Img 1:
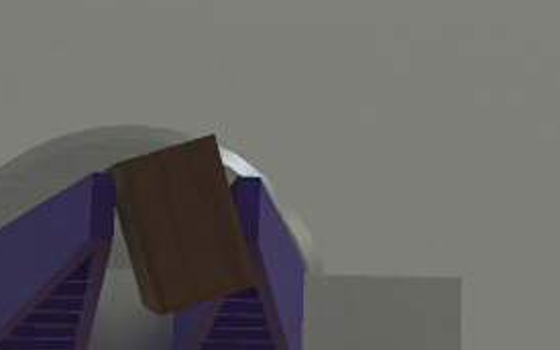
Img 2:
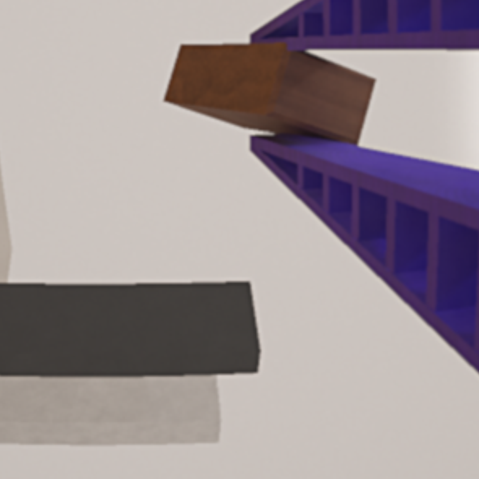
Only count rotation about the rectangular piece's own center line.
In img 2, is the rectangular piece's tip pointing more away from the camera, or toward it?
away
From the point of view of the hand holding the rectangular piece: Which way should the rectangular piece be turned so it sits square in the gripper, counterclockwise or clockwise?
counterclockwise
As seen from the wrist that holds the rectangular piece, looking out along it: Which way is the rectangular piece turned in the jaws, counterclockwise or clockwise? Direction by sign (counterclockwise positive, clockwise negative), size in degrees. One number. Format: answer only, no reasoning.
-18.7
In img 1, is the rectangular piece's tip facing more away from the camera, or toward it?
toward
